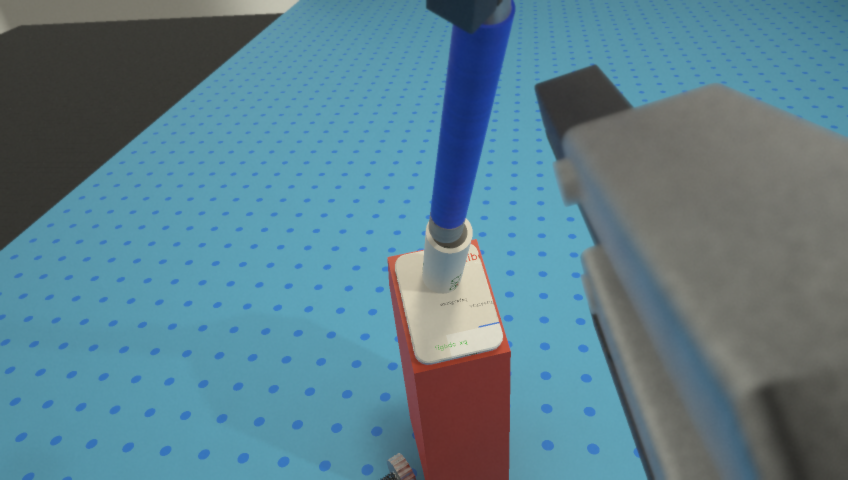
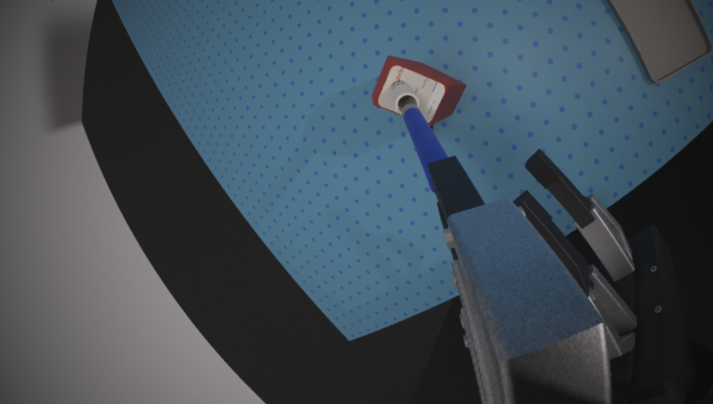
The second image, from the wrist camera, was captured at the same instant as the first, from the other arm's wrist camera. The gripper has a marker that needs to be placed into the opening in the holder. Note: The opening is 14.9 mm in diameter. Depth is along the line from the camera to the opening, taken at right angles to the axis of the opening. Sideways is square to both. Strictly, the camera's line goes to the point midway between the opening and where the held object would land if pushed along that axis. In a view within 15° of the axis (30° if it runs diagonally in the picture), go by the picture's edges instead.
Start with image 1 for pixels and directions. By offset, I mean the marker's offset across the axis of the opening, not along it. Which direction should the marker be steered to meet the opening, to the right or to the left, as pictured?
It should be steered to the right.
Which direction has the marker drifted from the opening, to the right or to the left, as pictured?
It has drifted to the left.
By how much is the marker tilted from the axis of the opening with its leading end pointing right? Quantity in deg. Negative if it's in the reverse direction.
-0.6
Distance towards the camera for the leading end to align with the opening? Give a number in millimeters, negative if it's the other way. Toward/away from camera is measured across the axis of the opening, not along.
-3
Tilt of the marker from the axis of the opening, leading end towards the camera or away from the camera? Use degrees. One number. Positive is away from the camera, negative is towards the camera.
-1.3
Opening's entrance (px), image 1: (449, 231)
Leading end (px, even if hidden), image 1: (445, 228)
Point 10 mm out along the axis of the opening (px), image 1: (451, 220)
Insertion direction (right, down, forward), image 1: [-0.03, 0.43, 0.90]
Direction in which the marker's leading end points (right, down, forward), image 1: [-0.05, 0.44, 0.89]
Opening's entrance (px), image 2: (407, 104)
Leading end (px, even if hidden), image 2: (410, 111)
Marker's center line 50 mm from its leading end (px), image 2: (422, 135)
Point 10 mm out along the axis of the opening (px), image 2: (409, 108)
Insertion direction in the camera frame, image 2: [0.00, -0.56, 0.83]
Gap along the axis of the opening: 8 mm
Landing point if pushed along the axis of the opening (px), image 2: (408, 108)
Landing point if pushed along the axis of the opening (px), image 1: (444, 237)
